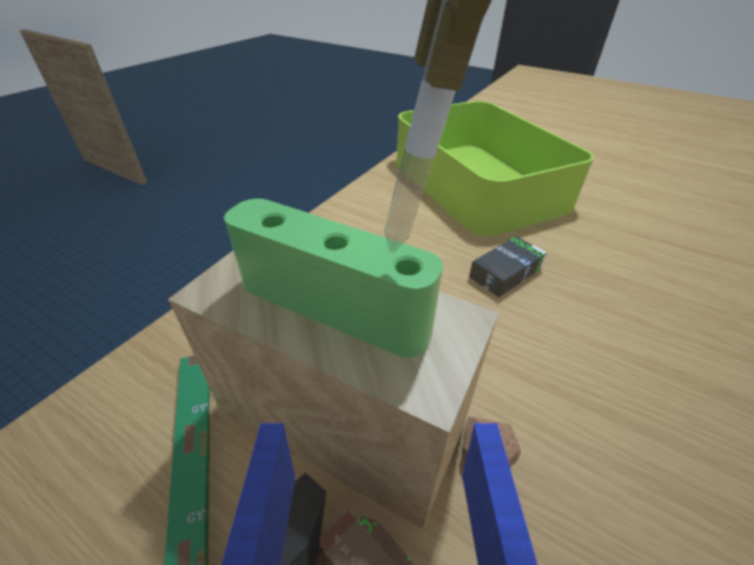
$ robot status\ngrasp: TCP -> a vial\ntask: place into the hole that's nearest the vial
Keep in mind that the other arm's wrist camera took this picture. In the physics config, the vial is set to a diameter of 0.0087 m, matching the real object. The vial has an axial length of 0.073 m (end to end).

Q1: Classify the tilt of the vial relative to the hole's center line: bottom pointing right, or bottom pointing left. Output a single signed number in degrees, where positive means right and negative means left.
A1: -10

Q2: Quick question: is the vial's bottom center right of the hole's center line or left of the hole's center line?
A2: Left

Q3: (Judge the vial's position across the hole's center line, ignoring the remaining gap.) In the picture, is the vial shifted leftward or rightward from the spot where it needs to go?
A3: It's shifted leftward.

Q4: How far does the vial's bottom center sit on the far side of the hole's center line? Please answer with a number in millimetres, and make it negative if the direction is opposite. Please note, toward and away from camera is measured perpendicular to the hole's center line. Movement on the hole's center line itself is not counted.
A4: -1.7
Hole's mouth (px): (407, 265)
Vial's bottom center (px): (391, 250)
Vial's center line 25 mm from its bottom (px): (409, 186)
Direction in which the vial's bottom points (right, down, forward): [-0.19, 0.71, 0.68]
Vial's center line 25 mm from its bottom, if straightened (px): (395, 184)
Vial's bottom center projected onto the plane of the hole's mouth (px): (391, 267)
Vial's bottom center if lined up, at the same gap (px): (409, 248)
